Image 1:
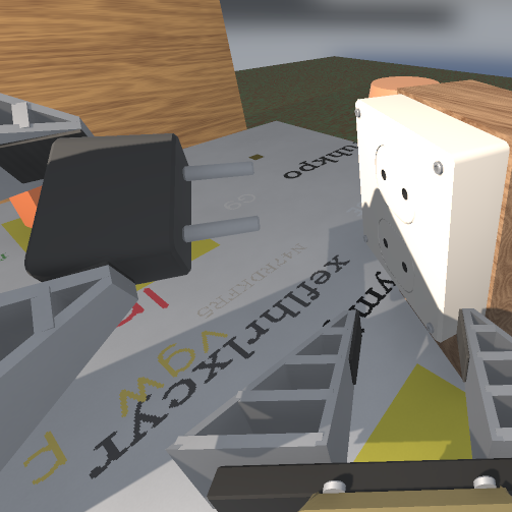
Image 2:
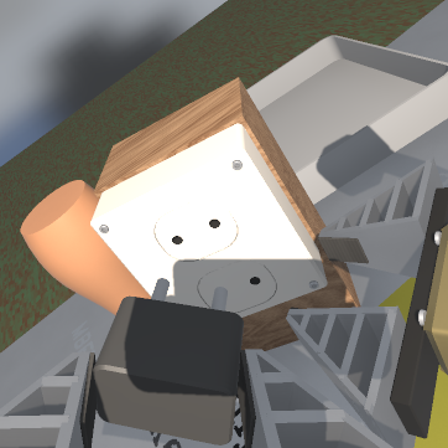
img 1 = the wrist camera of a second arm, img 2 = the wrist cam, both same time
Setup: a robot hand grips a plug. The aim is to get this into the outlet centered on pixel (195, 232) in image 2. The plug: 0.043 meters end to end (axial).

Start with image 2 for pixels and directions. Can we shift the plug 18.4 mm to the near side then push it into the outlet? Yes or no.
No. That move goes the wrong way. Tilt the plug's rear end 7° right, pivoting on its leading end. Roll it 33° counterclockwise, as seen from its rear end. Move the plug 18.4 mm to the far side. Then guide it straight in.

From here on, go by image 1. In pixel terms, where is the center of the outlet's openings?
(393, 183)

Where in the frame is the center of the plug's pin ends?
(256, 194)

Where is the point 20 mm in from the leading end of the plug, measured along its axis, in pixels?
(175, 203)

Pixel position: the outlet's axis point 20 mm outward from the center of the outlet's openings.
(347, 196)

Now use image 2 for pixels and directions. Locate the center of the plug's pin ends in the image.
(192, 286)

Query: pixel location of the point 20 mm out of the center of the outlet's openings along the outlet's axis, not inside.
(193, 263)

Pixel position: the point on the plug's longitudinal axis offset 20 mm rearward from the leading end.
(180, 335)

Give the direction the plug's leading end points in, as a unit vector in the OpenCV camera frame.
[0.19, -0.45, 0.87]

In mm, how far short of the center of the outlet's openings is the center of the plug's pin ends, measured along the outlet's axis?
51.1 mm

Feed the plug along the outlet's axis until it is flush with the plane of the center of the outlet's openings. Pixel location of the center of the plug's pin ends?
(198, 197)

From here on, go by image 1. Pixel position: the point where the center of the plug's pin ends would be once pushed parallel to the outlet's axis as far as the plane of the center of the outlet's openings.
(406, 160)

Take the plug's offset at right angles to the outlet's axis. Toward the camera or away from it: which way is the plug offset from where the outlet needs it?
Toward

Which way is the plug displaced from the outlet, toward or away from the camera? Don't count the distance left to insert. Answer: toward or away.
toward
